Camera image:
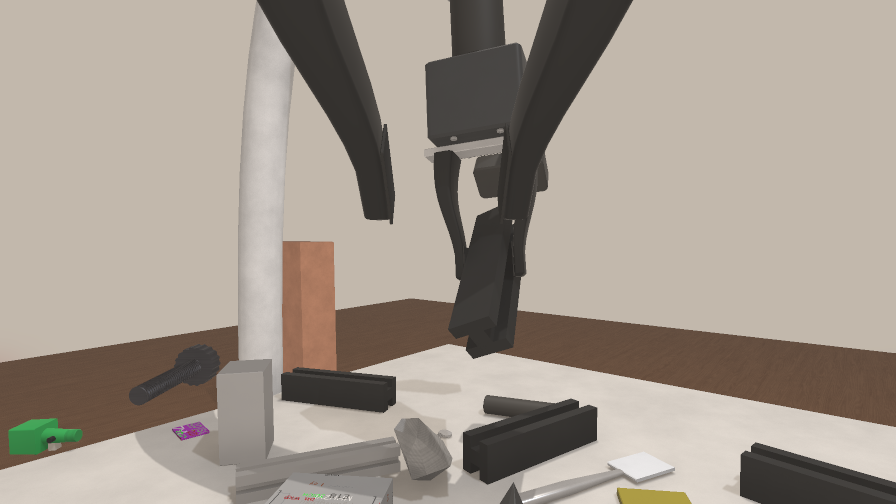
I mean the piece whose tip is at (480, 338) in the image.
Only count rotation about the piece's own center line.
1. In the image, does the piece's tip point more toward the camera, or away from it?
toward

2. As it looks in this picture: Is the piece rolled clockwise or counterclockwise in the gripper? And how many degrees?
counterclockwise, 19°

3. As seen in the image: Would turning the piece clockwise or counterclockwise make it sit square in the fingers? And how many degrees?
clockwise, 19°
